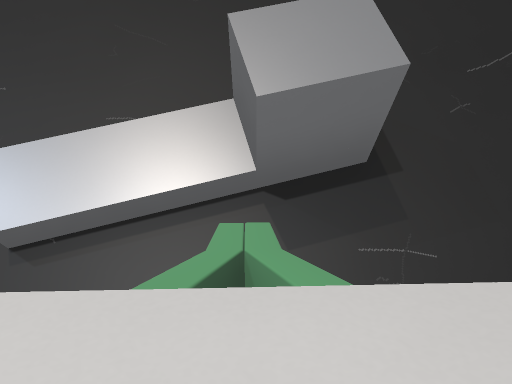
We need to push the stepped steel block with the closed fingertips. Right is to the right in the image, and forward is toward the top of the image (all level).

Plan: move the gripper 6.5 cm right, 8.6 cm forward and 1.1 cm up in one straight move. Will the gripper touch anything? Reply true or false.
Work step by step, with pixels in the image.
Path of the gripper's tip: (245, 259) to (436, 10)
Height above the table: 5.0 cm to 6.1 cm
After 6.7 cm, a finger hits the stepped steel block at (352, 75).
Answer: true

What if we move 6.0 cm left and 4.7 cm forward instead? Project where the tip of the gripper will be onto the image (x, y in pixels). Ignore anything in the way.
(64, 121)

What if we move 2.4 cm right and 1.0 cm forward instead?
(328, 224)

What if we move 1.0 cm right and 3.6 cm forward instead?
(279, 150)

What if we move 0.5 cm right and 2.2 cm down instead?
(261, 280)
